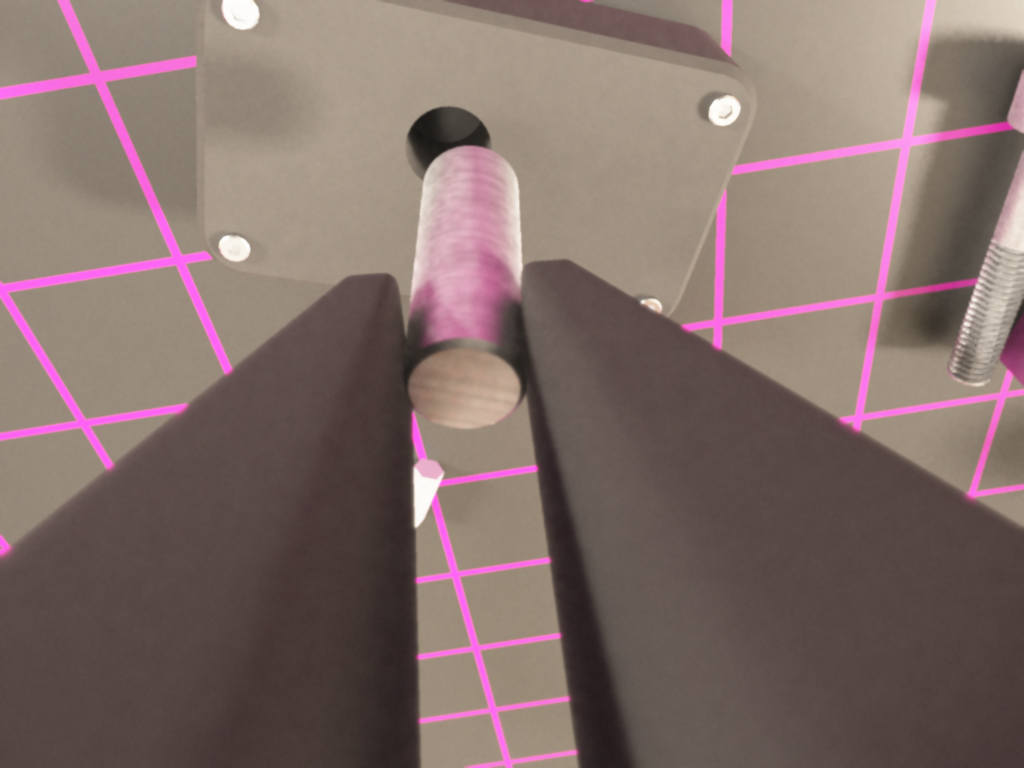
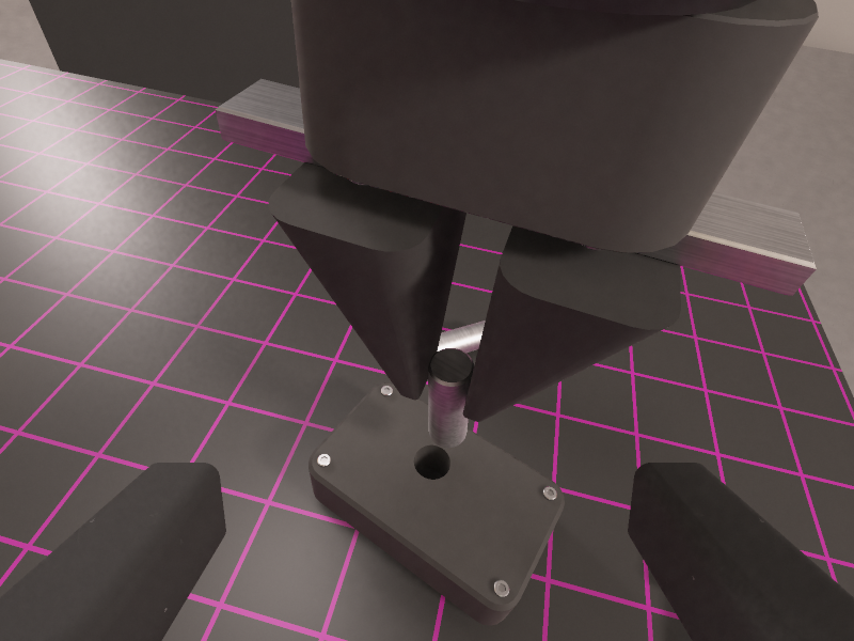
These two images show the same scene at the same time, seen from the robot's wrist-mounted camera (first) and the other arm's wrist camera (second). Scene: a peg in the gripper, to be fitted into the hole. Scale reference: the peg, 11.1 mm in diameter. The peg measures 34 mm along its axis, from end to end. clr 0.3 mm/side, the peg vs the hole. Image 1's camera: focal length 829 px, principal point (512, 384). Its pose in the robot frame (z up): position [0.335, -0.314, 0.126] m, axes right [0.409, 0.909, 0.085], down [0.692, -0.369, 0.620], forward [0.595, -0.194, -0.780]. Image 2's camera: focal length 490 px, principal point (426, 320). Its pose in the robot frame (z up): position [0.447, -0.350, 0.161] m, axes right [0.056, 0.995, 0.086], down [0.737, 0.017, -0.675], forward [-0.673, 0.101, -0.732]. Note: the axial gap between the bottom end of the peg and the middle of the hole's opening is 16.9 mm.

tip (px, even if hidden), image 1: (470, 186)
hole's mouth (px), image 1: (448, 149)
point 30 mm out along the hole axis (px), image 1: (456, 261)
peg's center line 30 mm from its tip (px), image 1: (465, 357)
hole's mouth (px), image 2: (432, 461)
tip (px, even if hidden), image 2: (447, 431)
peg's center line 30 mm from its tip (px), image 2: (450, 375)
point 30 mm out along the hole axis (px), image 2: (442, 410)
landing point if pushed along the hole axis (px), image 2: (441, 458)
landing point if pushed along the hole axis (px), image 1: (465, 131)
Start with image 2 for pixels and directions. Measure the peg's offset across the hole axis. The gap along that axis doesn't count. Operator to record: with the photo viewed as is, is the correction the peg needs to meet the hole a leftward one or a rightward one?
Leftward
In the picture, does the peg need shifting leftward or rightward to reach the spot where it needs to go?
It needs shifting leftward.
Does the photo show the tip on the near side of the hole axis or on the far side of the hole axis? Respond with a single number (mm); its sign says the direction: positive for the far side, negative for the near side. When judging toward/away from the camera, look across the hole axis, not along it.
2.0
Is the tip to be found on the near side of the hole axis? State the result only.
no
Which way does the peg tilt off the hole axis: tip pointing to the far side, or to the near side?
far side
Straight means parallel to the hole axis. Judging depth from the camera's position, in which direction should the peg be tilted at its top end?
Away from the camera's position
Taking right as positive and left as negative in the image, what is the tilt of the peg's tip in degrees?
5°
